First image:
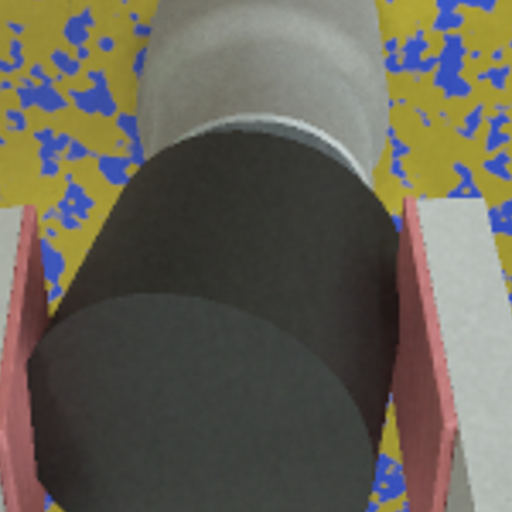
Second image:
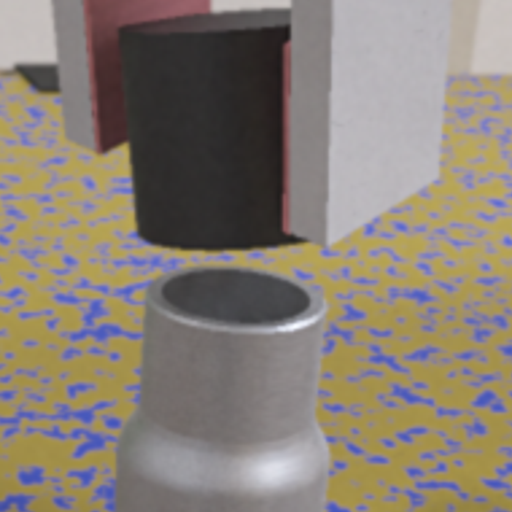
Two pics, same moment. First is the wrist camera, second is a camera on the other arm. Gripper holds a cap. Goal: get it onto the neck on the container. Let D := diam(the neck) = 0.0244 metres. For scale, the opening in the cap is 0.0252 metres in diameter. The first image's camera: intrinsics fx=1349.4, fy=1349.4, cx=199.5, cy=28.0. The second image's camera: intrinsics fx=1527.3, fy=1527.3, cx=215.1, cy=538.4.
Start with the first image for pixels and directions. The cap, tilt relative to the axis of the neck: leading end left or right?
Right
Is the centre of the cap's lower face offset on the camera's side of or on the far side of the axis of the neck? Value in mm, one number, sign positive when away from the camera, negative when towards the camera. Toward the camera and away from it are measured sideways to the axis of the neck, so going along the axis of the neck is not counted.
-1
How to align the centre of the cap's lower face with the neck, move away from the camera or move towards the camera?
Away
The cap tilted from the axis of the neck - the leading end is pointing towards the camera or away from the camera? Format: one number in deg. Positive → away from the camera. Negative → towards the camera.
-1.3
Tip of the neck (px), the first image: (257, 221)
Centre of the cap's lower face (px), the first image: (255, 262)
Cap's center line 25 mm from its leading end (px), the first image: (192, 440)
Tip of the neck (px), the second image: (236, 295)
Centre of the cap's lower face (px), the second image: (248, 226)
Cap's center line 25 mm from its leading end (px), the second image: (235, 25)
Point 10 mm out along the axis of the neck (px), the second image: (242, 222)
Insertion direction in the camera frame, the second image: [-0.07, 0.87, 0.49]
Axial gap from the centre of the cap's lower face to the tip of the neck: 9 mm
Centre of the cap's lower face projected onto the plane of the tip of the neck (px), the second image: (242, 293)
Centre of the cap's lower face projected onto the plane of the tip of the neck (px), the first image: (258, 211)
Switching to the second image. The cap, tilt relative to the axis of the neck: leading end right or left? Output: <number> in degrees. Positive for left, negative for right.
-8.4
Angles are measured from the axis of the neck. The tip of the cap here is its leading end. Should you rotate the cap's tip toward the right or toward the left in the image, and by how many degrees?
Toward the left, 8.4°
